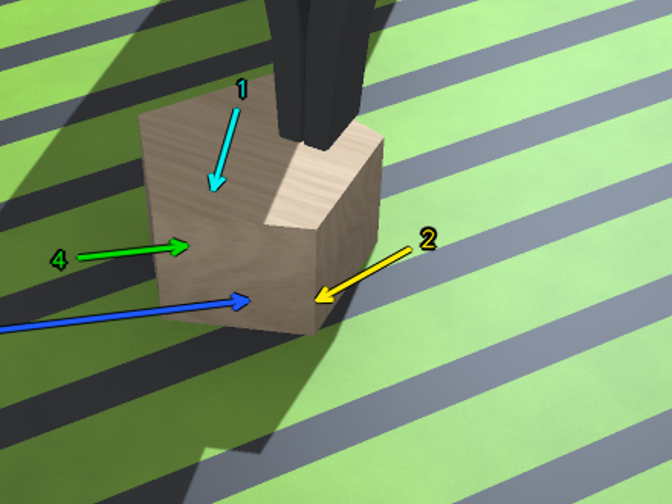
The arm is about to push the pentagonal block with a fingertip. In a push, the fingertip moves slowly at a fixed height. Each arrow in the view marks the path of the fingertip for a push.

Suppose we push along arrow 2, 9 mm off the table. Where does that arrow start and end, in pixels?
From [409, 249] to [318, 300]

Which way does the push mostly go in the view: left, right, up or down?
left

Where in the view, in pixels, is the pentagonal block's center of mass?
[253, 204]

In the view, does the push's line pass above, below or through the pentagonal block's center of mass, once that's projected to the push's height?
Below it

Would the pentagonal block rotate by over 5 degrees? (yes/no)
yes
